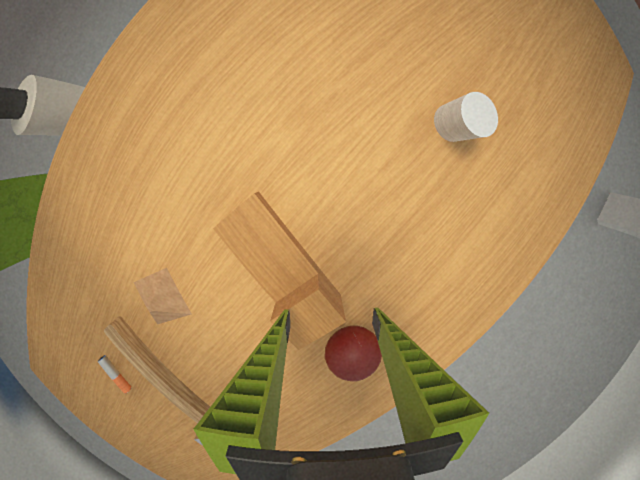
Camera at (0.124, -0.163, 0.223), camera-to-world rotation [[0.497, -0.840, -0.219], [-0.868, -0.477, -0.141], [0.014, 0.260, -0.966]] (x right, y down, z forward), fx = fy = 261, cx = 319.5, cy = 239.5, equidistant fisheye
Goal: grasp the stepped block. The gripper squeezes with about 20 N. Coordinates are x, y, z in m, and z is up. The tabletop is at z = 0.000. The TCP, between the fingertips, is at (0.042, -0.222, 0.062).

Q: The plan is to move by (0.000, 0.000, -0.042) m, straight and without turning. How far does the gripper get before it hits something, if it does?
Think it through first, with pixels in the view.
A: Path of the gripper's tip: (331, 317) to (329, 291)
Height above the table: 0.062 m to 0.020 m
After 0.013 m, a finger hits the stepped block at (291, 316).
Answer: About 0.013 m
